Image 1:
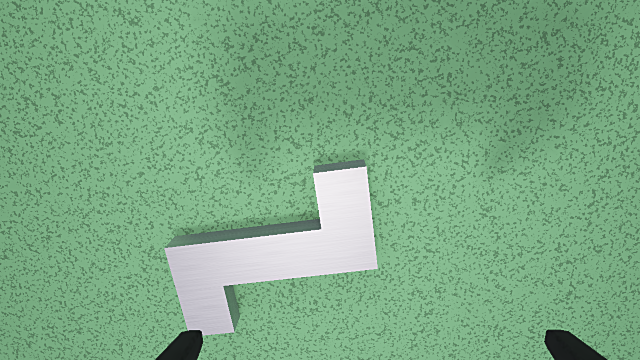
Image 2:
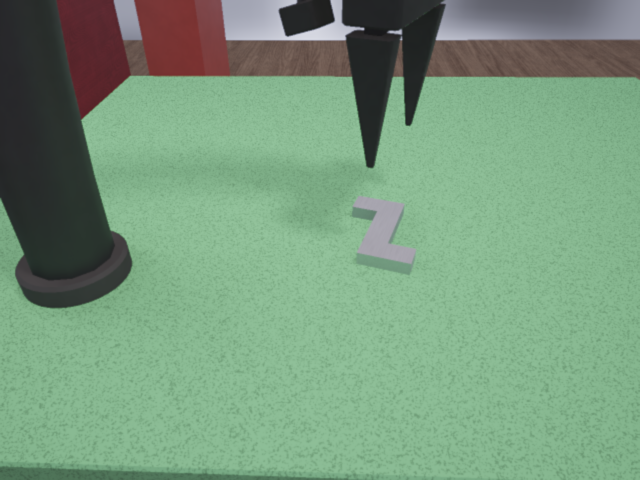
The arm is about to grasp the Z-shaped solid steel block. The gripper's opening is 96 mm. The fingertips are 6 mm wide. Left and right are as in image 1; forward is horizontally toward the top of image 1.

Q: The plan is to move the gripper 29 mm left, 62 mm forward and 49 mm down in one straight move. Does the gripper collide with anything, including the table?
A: No

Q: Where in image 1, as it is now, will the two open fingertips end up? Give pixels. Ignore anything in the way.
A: [151, 100] and [420, 94]

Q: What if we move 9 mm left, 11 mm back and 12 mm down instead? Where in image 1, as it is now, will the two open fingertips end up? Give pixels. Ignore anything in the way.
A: [190, 340] and [491, 339]

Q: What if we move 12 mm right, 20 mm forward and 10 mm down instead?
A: [248, 255] and [581, 252]

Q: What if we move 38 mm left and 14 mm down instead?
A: [100, 304] and [399, 303]

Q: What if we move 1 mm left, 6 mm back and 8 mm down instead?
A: [208, 334] and [523, 333]

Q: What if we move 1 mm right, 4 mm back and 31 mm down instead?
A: [231, 287] and [499, 285]
